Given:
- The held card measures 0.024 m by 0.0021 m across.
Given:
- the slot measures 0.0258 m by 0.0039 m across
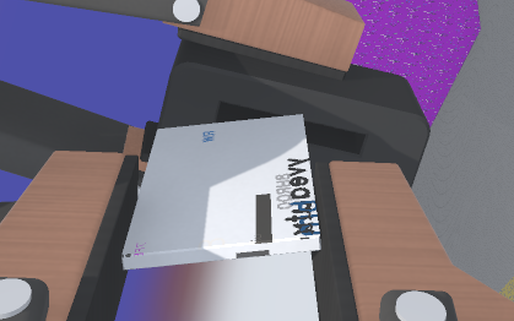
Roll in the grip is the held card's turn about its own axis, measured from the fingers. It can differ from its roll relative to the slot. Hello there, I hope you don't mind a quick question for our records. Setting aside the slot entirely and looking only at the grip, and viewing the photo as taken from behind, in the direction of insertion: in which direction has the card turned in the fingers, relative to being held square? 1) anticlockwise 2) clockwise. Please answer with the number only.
1
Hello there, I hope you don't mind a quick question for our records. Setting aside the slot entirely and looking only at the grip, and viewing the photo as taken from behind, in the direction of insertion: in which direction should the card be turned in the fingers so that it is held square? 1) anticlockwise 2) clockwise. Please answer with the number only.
2
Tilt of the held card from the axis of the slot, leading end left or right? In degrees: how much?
1° left
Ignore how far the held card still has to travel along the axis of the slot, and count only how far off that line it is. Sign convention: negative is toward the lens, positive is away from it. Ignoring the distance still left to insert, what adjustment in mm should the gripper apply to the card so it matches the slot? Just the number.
2.8
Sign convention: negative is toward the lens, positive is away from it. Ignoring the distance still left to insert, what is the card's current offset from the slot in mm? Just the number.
-2.8
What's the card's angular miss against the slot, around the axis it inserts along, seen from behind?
20 degrees counterclockwise
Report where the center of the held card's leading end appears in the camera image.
[230, 126]
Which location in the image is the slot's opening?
[290, 129]
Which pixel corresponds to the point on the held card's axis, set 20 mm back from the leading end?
[225, 196]
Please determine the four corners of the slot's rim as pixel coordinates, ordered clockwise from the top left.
[220, 102], [366, 136], [359, 155], [215, 123]
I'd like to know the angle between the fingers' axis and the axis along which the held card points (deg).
0
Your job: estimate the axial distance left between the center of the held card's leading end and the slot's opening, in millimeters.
4.5
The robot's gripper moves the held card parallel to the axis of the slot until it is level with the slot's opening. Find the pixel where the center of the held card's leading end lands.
[232, 114]
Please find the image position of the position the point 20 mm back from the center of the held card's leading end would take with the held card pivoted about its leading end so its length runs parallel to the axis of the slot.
[223, 197]
